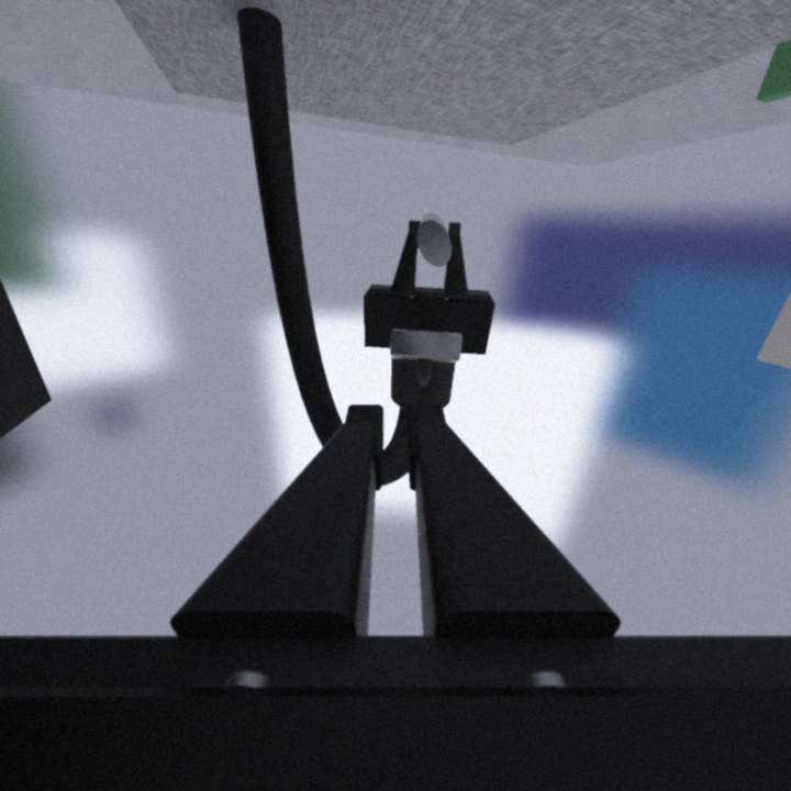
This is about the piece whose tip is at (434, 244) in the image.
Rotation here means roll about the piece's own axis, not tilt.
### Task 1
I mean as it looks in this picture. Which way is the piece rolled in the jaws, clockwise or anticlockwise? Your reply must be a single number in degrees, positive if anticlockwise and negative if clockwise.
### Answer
+30

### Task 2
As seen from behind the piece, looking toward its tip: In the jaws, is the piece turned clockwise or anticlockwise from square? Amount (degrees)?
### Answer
Clockwise, 30°

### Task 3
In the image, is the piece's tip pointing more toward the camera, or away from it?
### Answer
Toward
